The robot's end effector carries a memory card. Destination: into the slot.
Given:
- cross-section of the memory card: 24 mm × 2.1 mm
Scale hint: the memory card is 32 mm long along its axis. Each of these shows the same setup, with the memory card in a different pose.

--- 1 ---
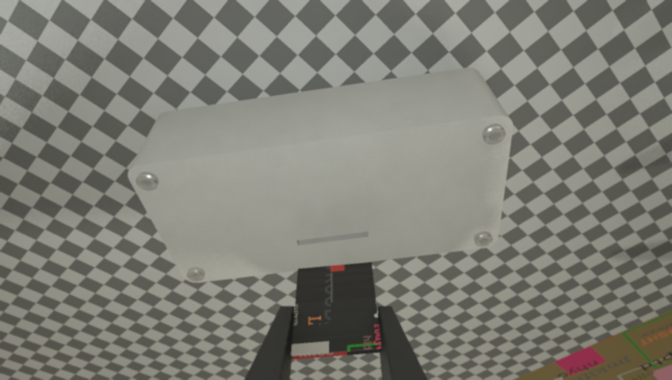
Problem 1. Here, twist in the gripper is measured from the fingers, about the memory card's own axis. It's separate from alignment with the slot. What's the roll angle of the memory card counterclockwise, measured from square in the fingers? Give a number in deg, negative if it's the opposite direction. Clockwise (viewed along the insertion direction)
+7

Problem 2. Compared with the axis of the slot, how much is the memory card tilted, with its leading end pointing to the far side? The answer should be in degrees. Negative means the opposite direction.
+3

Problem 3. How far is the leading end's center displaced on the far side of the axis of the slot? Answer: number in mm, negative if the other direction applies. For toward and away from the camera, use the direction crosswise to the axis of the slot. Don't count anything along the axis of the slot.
+2.0

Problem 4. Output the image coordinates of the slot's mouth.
[332, 238]

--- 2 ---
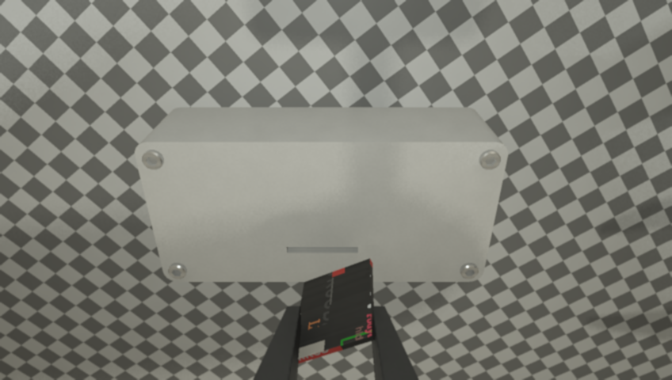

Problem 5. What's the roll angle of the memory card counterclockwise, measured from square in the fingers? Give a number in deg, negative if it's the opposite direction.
+27

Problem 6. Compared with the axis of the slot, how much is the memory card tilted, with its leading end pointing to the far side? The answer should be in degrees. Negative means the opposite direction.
0

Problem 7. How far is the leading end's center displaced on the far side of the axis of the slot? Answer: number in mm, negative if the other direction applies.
+2.3

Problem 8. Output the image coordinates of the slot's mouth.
[322, 249]

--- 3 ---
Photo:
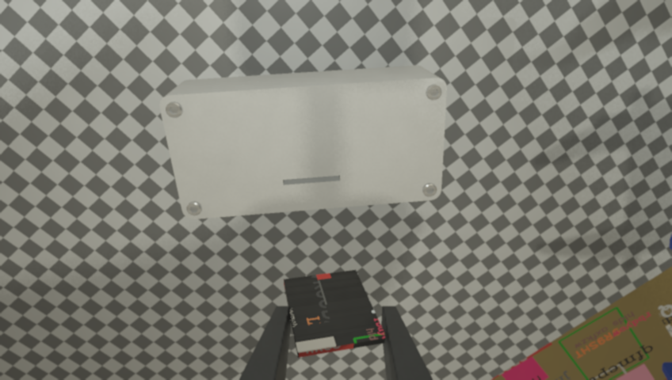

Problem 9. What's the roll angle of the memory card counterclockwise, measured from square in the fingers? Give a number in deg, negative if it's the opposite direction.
0

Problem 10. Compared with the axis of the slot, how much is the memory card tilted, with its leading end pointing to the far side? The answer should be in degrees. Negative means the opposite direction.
-1

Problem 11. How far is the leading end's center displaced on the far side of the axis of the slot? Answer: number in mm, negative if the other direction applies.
+11.5

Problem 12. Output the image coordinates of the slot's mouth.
[311, 180]

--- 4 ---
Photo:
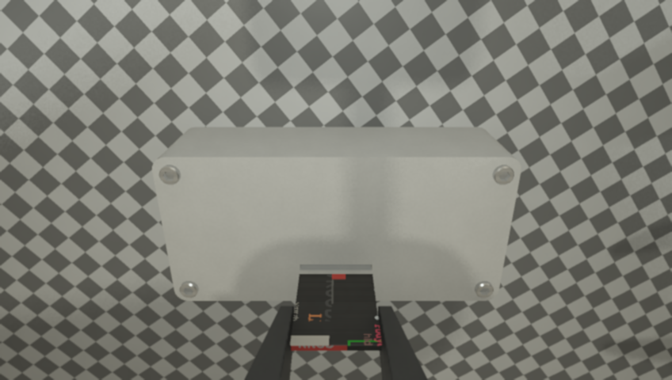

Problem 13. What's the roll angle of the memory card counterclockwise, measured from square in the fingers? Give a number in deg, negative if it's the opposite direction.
0

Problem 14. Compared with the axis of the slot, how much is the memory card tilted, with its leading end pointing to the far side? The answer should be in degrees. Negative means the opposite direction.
0

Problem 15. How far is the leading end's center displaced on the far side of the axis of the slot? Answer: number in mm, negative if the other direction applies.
0.0

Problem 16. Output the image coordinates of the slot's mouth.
[336, 267]

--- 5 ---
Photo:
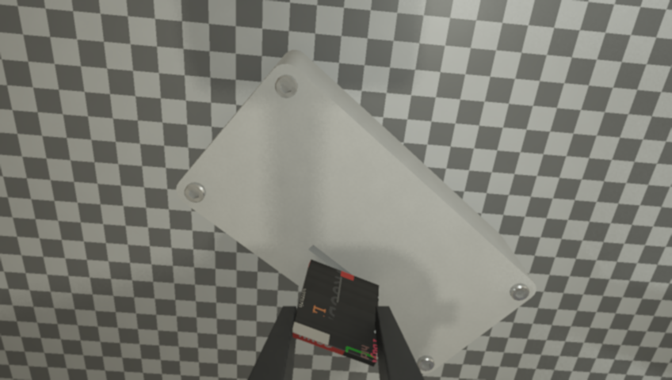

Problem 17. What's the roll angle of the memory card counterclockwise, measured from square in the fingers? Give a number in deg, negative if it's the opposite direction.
-21

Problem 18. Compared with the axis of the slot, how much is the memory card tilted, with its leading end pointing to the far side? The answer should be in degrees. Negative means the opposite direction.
-3

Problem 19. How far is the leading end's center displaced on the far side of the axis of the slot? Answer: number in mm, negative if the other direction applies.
+1.5

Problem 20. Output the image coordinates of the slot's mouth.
[338, 268]

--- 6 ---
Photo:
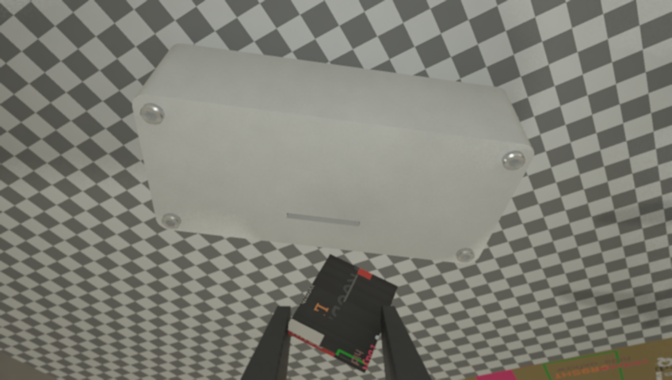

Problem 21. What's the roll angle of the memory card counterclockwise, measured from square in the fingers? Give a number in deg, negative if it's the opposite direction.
-15

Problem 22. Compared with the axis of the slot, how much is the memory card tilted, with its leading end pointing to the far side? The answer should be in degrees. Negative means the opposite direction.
+8

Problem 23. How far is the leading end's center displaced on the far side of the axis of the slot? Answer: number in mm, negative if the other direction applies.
+8.9

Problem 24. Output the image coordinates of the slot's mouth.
[323, 219]

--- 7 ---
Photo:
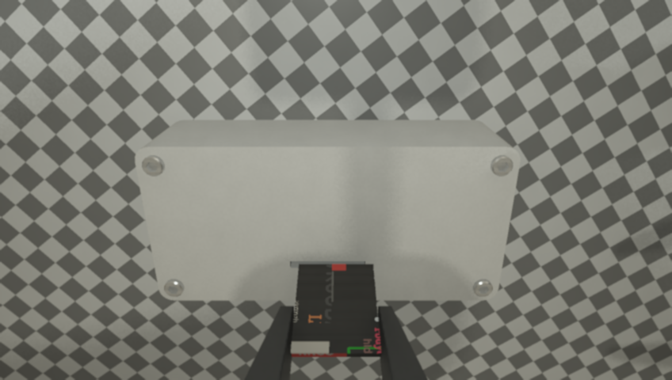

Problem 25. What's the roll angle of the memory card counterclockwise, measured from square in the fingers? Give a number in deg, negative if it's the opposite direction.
0

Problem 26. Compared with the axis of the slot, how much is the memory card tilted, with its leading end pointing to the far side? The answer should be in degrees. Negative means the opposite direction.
-15

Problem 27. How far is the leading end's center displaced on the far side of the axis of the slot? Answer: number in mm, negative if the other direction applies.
+0.1

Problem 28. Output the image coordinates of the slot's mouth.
[327, 264]

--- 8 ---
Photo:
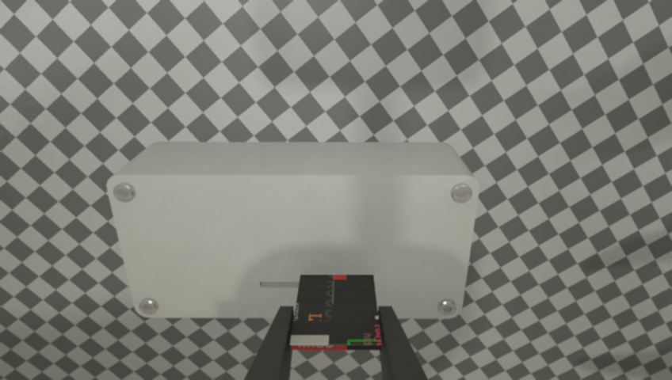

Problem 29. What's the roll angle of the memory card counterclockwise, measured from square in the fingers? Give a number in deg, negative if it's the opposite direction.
+1

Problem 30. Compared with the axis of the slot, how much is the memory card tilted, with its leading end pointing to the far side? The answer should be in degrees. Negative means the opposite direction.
0

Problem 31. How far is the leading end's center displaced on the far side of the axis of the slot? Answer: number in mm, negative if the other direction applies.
-5.2

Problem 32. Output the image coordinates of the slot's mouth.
[296, 284]
